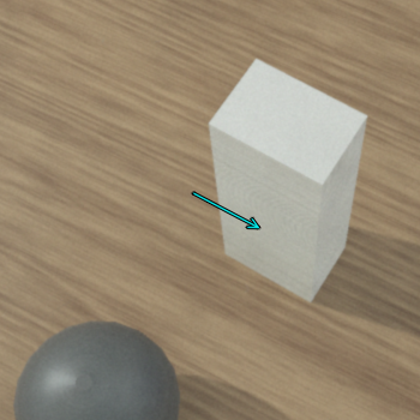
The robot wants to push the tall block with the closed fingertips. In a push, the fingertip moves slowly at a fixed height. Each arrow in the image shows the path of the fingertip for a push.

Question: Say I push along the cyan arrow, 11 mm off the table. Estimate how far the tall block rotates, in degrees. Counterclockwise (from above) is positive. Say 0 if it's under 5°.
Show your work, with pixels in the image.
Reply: The push goes from (193, 193) to (258, 227).
In the image, it goes mostly right.
The center of mass is at (286, 194). Projected to the push's height, it's at (285, 241).
The push's line passes through the center of mass.
Pushing right, through the center of mass, slides it with almost no turn.
Answer: 0
